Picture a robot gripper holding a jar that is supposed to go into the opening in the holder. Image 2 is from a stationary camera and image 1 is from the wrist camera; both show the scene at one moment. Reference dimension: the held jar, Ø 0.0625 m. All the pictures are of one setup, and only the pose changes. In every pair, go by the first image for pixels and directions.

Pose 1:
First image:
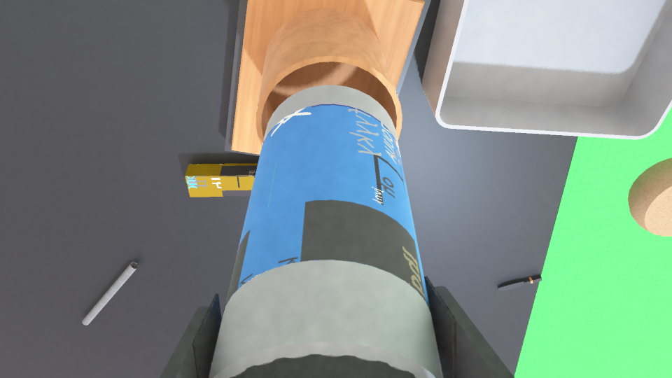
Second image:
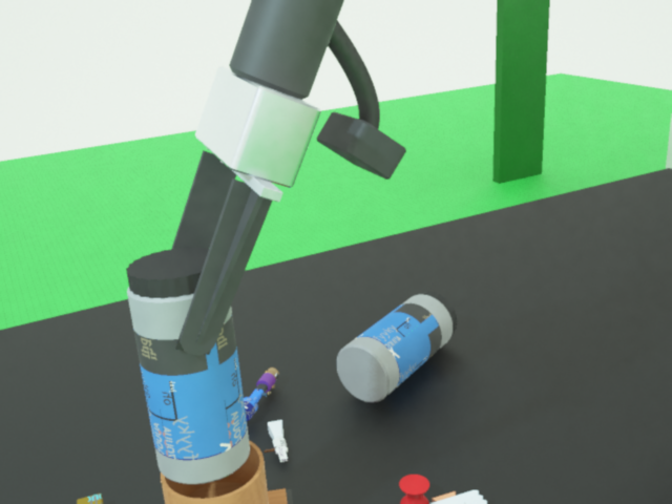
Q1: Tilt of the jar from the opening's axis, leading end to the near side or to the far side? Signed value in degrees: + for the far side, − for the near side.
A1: 0

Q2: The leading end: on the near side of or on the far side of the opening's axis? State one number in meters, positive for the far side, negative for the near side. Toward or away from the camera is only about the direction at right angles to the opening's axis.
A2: 0.0044
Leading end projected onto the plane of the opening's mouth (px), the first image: (330, 133)

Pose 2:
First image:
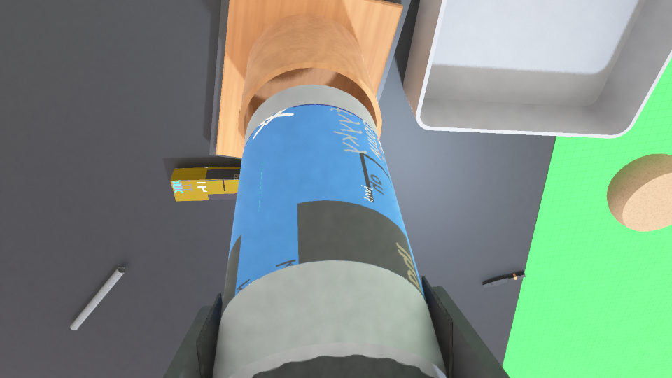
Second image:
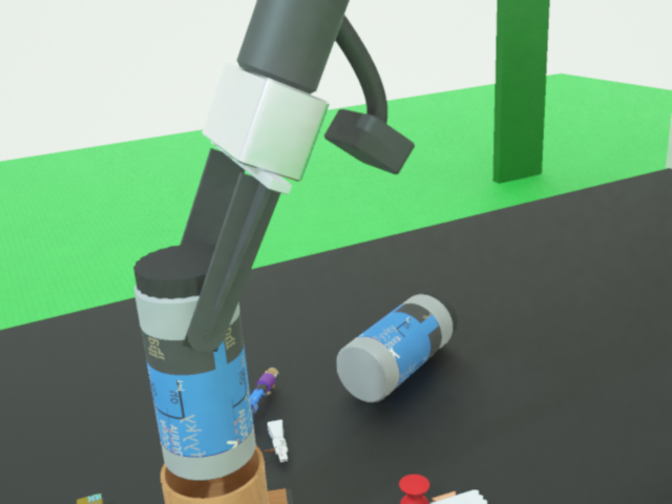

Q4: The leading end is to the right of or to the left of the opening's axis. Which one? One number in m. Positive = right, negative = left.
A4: 0.0000

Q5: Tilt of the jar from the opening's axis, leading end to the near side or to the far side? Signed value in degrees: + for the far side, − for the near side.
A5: 0

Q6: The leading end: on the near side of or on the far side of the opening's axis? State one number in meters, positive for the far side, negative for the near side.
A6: 0.0000
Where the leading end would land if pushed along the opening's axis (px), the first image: (310, 130)

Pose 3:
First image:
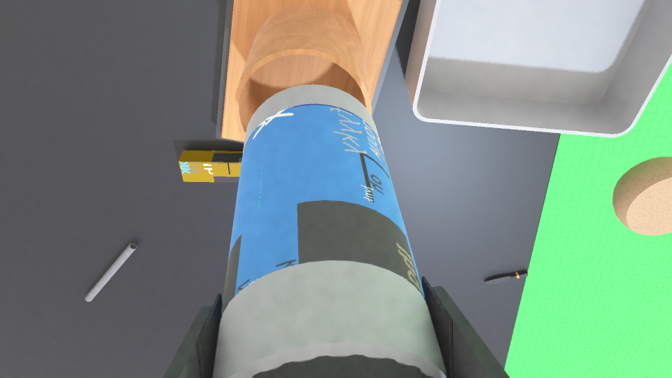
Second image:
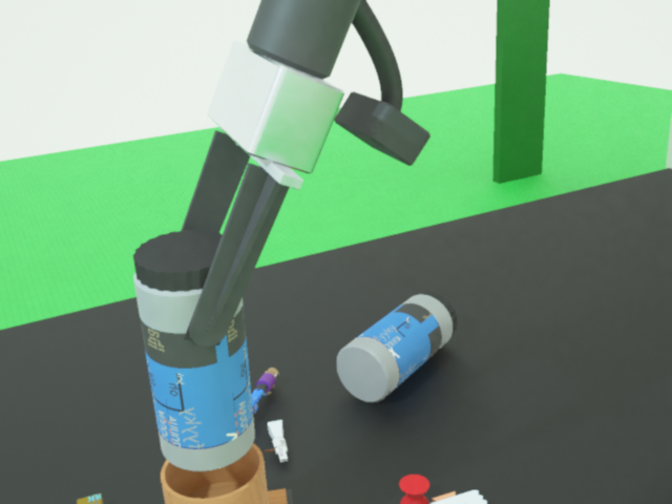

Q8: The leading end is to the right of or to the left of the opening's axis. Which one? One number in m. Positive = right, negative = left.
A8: 0.0054

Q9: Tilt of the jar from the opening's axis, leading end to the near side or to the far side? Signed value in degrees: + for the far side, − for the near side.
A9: 1

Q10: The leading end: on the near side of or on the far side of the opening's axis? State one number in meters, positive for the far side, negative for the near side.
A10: 0.0002
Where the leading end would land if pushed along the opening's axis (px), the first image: (313, 116)
